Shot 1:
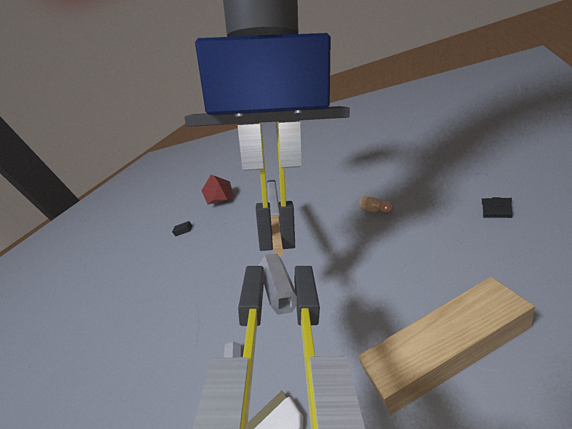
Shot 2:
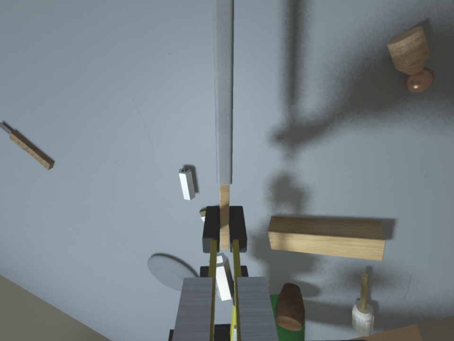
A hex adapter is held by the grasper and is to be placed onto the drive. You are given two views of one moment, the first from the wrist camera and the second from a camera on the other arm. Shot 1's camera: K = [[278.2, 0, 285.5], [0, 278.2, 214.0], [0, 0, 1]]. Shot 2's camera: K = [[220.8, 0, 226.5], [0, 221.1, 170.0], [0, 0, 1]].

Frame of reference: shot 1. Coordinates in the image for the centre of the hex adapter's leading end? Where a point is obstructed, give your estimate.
(271, 263)
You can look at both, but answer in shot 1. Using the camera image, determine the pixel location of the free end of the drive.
(278, 252)
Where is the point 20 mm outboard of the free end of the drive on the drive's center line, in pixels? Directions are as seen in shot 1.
(279, 269)
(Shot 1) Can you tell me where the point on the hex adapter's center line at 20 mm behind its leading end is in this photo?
(277, 282)
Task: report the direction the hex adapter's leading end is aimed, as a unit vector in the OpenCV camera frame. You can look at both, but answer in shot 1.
[-0.24, -0.37, 0.90]
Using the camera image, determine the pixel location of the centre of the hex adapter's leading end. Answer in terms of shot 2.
(218, 259)
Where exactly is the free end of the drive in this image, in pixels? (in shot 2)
(224, 246)
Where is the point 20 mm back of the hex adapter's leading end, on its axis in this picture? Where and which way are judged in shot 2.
(222, 277)
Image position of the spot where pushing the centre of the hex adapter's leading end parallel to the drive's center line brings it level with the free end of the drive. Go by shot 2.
(217, 246)
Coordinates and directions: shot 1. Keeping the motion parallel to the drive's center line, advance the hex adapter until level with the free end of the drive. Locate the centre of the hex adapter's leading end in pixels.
(270, 252)
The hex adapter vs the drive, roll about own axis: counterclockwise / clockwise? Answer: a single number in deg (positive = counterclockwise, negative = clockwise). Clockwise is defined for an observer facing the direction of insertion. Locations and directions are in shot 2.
-3
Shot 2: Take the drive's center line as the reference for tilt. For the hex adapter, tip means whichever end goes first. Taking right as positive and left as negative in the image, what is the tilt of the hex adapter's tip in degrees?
-9°
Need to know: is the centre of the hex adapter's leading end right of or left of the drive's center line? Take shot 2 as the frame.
Left
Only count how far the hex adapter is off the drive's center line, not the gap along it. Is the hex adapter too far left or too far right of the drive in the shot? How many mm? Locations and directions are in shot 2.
Left, 5.1 mm
